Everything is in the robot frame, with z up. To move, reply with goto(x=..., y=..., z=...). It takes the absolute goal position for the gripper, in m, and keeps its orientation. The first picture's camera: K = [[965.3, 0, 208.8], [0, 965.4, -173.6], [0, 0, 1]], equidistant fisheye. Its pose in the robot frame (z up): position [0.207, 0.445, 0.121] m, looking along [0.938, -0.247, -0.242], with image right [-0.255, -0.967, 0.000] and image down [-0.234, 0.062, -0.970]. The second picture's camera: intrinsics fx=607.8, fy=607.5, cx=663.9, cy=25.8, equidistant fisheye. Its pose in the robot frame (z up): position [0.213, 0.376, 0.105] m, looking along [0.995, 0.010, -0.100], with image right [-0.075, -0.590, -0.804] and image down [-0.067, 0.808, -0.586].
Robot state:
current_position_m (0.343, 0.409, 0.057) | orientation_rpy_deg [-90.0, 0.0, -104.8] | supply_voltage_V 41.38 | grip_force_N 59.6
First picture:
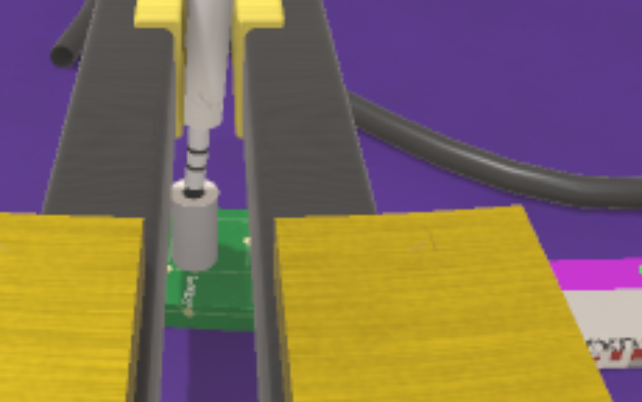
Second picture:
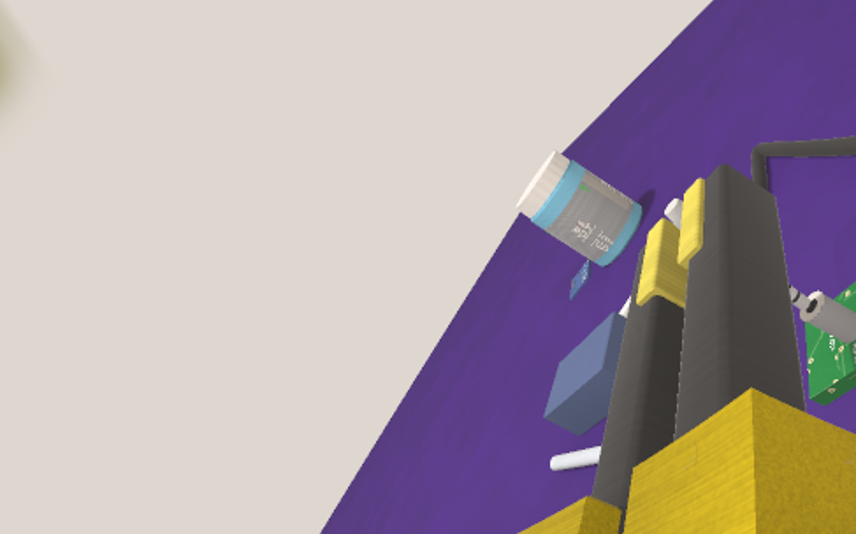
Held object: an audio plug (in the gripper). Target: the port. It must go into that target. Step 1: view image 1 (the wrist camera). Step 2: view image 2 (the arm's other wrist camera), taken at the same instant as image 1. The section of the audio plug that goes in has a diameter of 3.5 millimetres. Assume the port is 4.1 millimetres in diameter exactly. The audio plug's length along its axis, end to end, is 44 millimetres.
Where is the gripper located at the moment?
(0.343, 0.409, 0.057)

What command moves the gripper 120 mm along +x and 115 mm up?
goto(x=0.463, y=0.409, z=0.172)
